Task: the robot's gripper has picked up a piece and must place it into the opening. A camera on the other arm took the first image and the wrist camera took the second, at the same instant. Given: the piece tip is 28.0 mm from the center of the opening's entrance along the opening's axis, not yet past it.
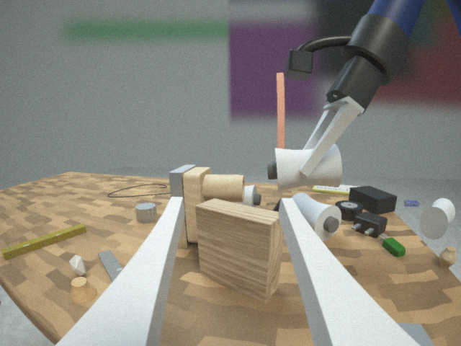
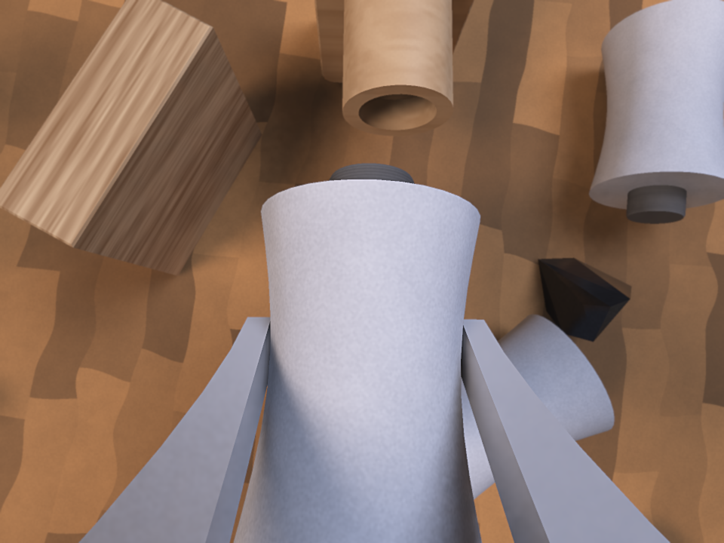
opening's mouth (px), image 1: (243, 188)
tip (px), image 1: (267, 170)
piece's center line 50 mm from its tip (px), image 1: (312, 167)
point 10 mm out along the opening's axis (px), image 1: (251, 188)
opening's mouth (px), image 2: (397, 113)
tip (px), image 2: (371, 181)
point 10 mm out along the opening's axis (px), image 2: (397, 146)
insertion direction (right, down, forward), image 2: [0.01, -0.99, 0.12]
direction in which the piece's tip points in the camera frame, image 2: [0.04, -0.98, 0.21]
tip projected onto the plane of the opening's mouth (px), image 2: (372, 67)
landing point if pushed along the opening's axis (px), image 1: (242, 170)
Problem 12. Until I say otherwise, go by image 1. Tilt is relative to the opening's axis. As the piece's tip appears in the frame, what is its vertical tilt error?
Tip tilted down
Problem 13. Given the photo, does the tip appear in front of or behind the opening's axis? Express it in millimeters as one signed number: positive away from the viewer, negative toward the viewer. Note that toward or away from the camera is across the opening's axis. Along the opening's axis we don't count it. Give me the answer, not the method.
-13
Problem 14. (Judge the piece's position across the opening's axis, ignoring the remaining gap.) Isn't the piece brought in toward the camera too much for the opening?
Yes
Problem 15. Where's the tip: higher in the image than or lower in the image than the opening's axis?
higher
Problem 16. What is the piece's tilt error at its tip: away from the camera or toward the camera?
The tip is off by 3° away from the camera.
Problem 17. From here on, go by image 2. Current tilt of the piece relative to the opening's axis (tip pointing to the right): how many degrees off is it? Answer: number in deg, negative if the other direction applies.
+1
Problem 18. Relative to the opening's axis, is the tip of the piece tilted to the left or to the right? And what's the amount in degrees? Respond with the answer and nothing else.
right, 1 degree
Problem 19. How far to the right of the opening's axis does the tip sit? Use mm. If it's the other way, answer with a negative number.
-7
